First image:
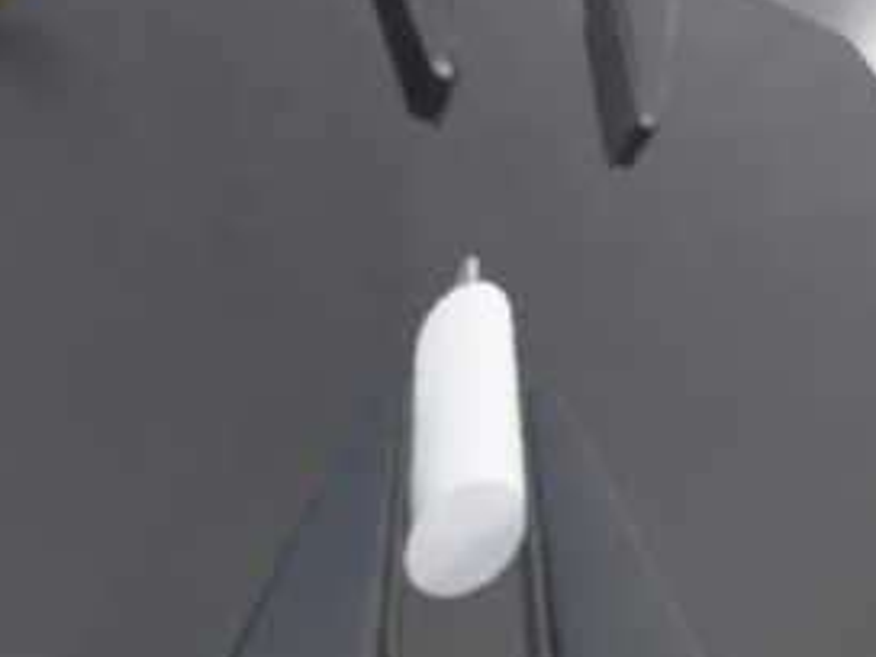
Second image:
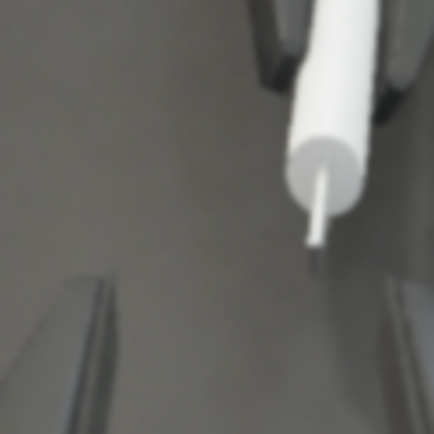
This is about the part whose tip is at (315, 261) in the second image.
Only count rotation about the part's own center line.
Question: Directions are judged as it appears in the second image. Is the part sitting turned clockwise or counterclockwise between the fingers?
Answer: counterclockwise
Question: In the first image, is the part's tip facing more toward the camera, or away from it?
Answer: away
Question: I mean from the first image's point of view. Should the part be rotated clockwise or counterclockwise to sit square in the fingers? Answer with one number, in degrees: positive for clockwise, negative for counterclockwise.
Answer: -21.3
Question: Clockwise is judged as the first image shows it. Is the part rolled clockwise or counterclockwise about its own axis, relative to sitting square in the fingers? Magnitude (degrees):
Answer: clockwise, 21.3 deg
